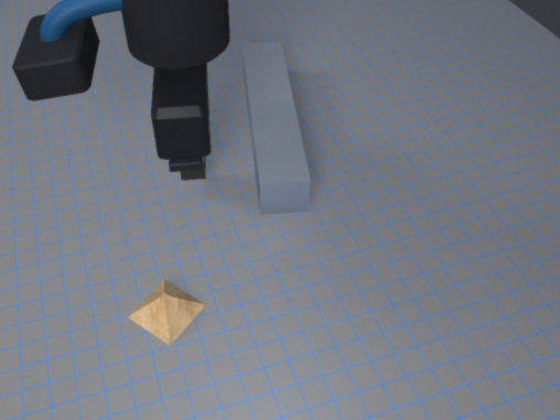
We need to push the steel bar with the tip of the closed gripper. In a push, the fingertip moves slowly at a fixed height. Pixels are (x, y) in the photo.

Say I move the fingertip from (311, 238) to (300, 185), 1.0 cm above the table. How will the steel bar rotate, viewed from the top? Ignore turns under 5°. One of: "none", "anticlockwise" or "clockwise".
none
